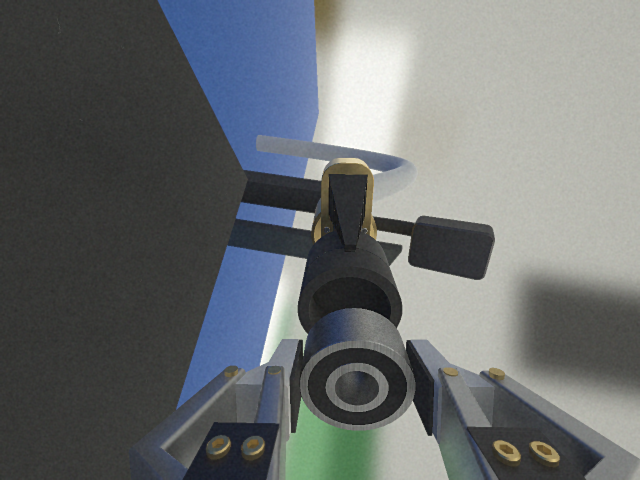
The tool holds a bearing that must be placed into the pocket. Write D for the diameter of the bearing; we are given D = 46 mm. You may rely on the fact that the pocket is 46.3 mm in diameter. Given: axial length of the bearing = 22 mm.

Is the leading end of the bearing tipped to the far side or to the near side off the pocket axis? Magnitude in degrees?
Far side, 6°
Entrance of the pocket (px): (349, 312)
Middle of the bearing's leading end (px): (353, 350)
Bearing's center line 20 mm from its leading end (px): (356, 385)
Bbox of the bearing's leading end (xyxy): [305, 308, 403, 388]
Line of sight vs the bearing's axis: 40°
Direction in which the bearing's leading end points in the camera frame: [0.06, -0.31, 0.95]
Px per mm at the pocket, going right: 1.8
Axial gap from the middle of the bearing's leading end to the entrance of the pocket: 28 mm
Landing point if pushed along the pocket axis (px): (350, 312)
